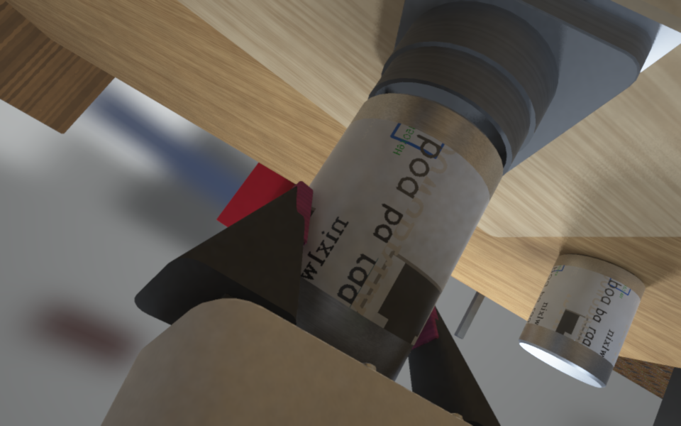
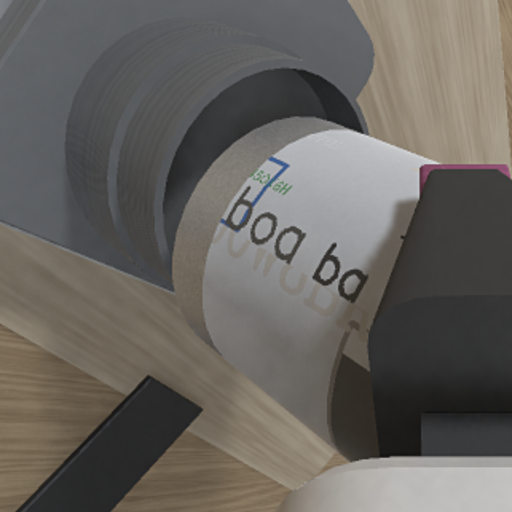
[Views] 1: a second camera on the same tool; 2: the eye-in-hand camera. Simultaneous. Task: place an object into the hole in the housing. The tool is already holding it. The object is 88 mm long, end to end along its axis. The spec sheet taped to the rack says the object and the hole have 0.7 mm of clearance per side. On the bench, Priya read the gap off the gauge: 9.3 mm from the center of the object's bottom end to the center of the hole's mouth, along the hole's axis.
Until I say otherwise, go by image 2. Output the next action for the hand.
Move the object 0.0088 m up in the image. Then guide it straight in.
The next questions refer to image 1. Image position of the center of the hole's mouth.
x=432, y=138
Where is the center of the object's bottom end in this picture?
x=426, y=146
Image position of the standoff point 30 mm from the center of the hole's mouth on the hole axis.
x=398, y=193
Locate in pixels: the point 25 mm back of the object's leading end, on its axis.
x=397, y=195
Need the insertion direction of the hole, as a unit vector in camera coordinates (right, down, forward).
[0.54, -0.82, 0.20]
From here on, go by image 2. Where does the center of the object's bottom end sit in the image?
x=286, y=243
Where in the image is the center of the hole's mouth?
x=281, y=200
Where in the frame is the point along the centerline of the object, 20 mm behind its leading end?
x=341, y=275
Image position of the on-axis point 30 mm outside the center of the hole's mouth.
x=362, y=245
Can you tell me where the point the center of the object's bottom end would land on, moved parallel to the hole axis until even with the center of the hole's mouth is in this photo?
x=263, y=229
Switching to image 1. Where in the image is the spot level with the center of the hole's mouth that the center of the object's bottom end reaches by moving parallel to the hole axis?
x=437, y=128
